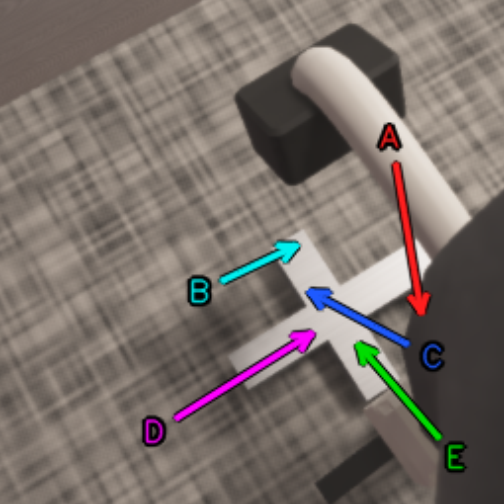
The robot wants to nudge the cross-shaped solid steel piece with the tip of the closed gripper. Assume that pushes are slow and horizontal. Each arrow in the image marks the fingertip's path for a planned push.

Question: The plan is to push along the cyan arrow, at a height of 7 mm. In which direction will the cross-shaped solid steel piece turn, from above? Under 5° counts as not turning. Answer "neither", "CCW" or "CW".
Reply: CW

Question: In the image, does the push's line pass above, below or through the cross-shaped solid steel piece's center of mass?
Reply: Above it

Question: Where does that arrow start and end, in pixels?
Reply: From [222, 280] to [295, 245]
